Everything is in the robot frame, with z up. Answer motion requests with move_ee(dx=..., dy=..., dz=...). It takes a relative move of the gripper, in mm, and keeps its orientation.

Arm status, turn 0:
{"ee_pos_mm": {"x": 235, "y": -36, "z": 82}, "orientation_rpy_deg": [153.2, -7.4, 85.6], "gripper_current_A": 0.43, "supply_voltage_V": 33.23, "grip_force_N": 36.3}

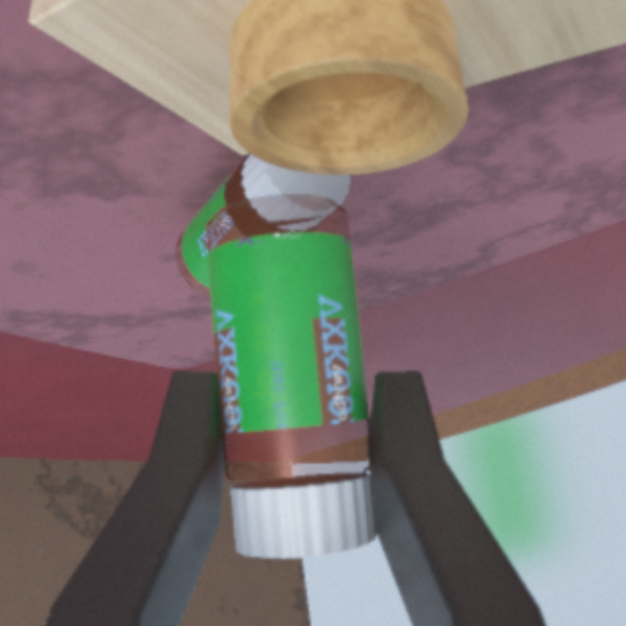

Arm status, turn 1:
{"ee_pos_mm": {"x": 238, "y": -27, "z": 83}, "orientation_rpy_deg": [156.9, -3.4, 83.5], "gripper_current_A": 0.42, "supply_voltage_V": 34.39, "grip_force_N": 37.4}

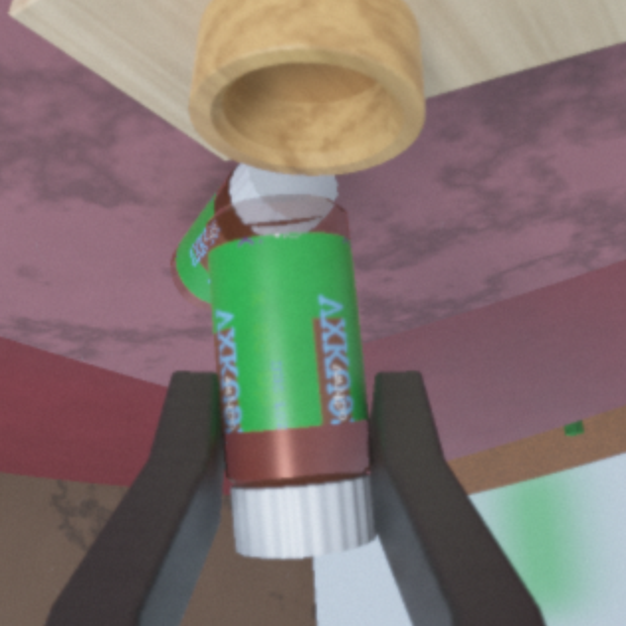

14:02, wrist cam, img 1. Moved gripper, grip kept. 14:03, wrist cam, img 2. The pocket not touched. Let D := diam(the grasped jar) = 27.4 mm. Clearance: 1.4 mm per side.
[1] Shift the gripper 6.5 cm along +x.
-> move_ee(dx=65, dy=0, dz=0)
